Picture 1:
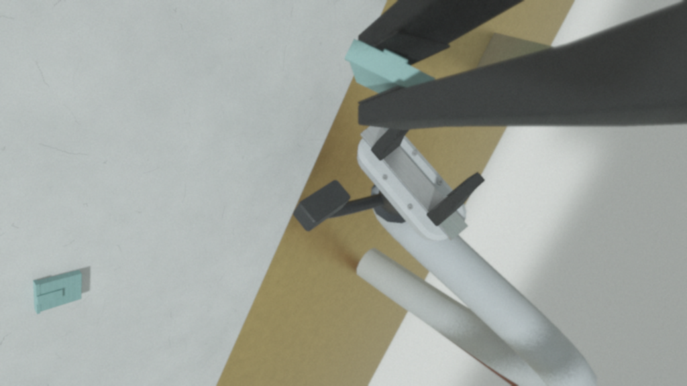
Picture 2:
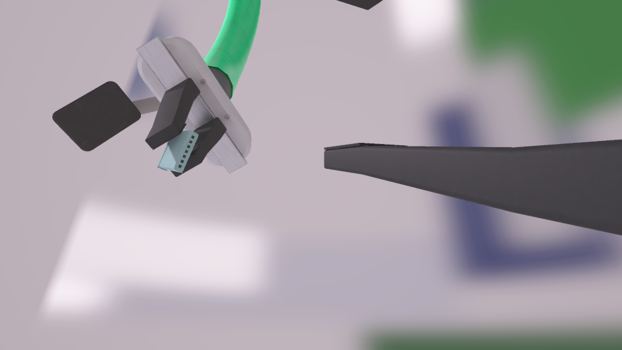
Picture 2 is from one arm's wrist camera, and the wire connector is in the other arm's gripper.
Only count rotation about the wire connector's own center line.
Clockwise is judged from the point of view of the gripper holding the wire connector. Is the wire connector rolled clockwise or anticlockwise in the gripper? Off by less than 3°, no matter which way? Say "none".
Clockwise
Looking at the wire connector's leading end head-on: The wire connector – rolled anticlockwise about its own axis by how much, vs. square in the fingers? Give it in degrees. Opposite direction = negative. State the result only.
28
